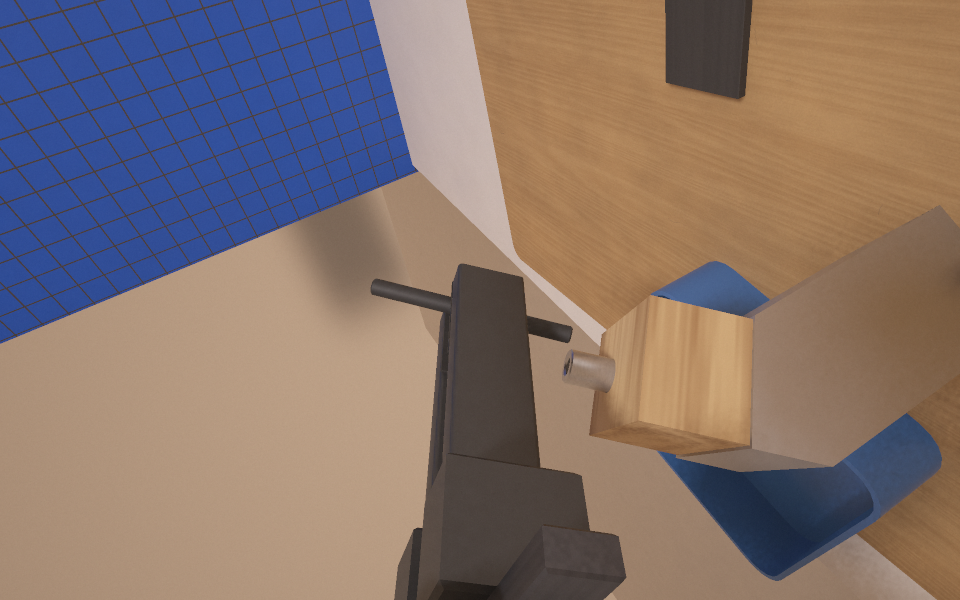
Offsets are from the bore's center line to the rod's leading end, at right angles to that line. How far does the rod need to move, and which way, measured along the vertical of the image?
9.2 mm toward the bottom
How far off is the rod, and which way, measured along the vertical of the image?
9.2 mm toward the top
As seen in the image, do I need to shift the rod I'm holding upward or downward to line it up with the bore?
downward
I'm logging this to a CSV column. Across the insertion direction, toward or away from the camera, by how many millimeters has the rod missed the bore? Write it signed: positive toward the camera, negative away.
7.9
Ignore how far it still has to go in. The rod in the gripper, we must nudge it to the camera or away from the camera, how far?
Away from the camera, 7.9 mm.
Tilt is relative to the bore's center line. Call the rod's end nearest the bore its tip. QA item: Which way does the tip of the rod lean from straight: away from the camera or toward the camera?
The tip leans 7° toward the camera.
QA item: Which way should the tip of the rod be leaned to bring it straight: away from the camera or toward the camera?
The tip should be leaned 7° away from the camera.
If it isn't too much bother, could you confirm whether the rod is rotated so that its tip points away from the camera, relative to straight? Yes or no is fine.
No
